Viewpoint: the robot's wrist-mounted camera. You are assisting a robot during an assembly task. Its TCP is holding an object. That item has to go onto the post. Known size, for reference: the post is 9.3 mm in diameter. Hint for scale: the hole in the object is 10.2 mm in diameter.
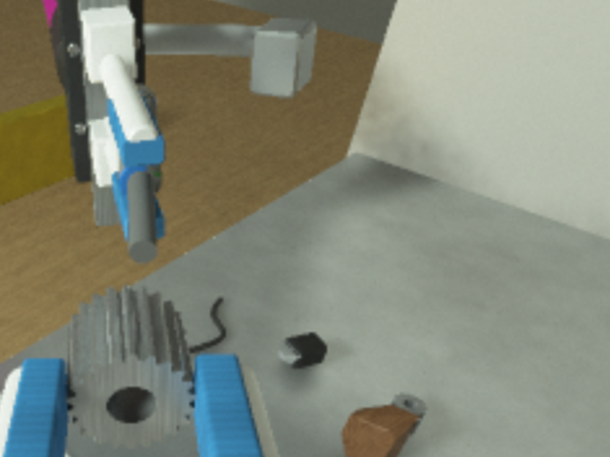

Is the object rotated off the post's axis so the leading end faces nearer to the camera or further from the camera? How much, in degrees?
8° further
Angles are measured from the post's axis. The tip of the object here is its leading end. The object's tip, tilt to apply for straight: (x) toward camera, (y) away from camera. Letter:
x
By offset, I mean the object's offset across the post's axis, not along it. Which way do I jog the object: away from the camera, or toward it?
away
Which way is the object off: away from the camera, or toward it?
toward
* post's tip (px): (143, 252)
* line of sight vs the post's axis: 39°
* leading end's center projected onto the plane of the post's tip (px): (123, 167)
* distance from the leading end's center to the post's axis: 30.9 mm
